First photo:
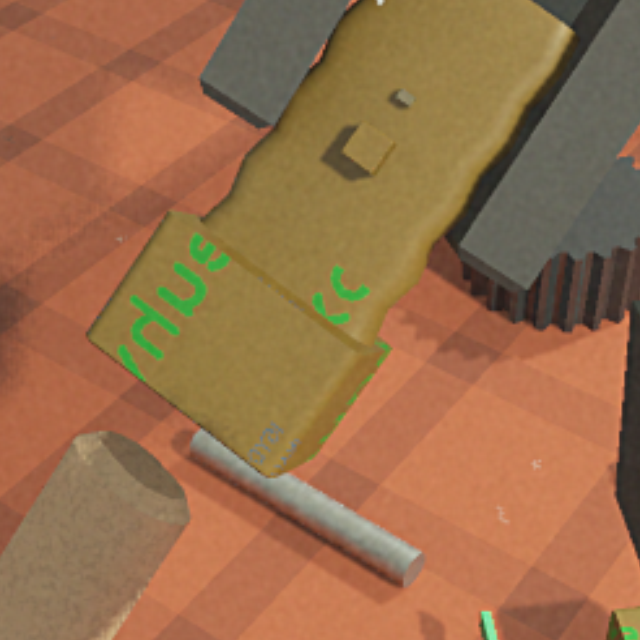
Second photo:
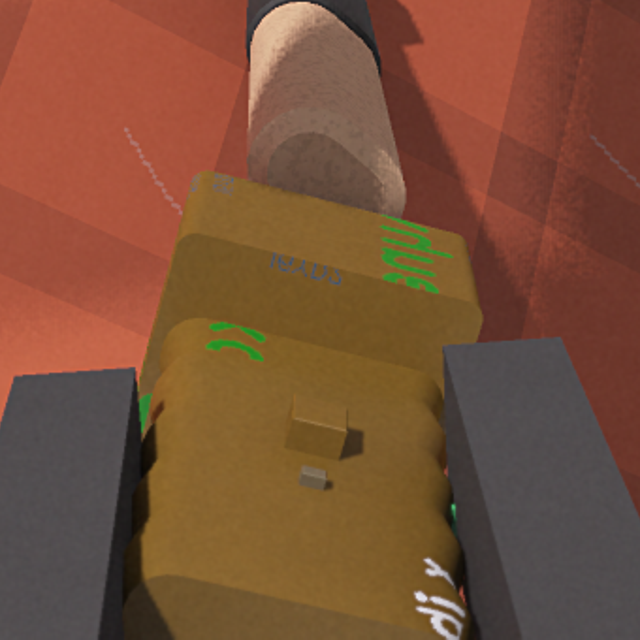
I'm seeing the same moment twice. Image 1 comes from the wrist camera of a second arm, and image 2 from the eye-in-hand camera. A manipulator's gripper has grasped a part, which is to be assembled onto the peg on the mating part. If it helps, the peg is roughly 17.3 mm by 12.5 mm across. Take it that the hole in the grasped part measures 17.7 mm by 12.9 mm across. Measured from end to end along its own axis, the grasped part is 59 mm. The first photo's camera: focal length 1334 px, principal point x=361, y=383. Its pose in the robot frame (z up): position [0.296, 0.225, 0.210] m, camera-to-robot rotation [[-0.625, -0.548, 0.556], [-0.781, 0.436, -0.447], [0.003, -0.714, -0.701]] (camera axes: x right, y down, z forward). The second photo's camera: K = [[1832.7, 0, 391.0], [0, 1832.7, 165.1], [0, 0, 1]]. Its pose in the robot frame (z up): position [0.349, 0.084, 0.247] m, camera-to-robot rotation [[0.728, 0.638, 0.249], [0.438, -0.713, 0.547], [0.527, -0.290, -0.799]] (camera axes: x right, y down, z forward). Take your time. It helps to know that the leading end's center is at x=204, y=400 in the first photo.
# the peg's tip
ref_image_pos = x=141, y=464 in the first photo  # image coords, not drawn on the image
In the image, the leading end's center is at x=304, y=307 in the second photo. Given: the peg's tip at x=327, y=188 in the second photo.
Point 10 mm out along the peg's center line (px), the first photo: x=187, y=393
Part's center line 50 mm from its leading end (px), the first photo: x=447, y=51
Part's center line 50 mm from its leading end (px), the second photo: x=296, y=576
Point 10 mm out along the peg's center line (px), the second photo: x=330, y=220
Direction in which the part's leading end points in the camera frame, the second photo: [-0.03, -0.31, 0.95]
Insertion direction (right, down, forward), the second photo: [-0.07, -0.30, 0.95]
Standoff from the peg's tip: 7.8 mm
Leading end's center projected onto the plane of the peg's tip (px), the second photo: x=302, y=279
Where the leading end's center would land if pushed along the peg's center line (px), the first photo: x=171, y=452
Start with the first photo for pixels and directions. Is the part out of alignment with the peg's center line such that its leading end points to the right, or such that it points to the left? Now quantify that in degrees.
Left, 2°
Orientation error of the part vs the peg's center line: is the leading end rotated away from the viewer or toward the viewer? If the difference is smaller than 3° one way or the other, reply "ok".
ok
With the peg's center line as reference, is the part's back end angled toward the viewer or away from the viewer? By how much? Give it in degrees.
Away, 1°
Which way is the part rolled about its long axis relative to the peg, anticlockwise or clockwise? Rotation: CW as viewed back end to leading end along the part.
Anticlockwise
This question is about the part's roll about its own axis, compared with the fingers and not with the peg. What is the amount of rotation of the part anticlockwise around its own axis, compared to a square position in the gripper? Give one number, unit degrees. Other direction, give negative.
-18
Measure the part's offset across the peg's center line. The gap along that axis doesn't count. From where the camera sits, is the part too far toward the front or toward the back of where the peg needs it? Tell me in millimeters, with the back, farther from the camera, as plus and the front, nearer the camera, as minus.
+9.8 mm
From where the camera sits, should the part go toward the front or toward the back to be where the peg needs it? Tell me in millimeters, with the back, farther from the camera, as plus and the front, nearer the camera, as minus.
-9.8 mm
